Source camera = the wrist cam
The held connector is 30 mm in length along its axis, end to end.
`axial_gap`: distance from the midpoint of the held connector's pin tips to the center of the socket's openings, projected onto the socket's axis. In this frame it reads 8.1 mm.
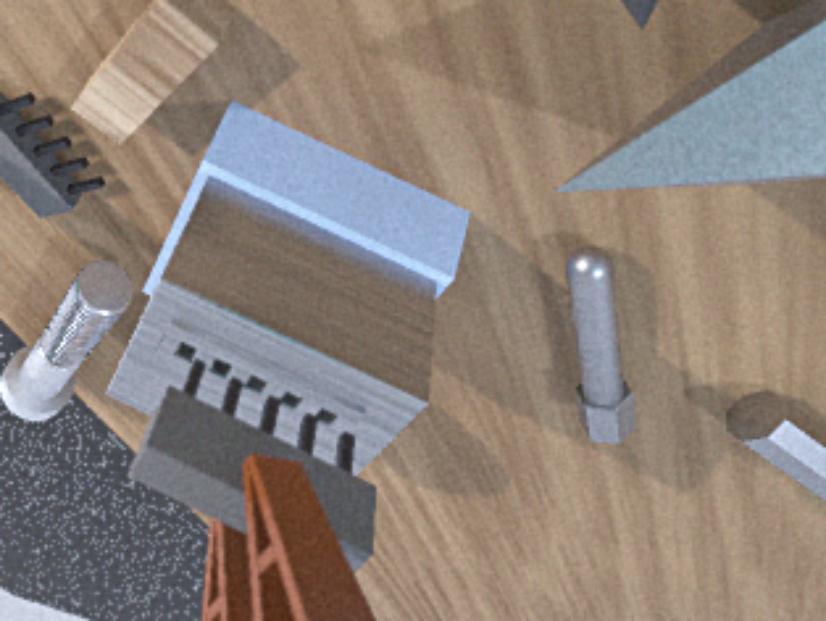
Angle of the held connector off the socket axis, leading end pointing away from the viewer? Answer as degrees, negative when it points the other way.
6

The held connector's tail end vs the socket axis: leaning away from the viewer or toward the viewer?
Toward

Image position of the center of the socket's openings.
[256, 385]

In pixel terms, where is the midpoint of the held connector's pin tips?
[272, 400]

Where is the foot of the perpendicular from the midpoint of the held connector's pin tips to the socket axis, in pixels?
[248, 413]

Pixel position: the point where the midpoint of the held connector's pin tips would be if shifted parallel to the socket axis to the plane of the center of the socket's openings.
[280, 372]

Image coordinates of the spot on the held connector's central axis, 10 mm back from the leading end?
[265, 435]

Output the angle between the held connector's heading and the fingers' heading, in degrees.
20°

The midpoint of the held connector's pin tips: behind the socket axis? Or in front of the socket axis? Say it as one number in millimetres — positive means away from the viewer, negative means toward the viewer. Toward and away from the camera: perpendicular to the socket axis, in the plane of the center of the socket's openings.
-6

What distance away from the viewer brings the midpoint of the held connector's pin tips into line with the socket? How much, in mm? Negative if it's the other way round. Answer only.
6

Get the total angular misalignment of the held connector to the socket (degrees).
6°
